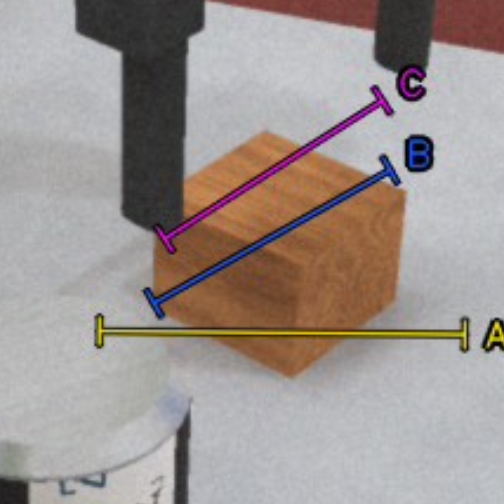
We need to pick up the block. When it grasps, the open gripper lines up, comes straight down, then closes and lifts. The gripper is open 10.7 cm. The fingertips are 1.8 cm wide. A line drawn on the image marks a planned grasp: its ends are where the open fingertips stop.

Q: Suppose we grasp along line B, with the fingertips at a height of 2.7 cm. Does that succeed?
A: Yes
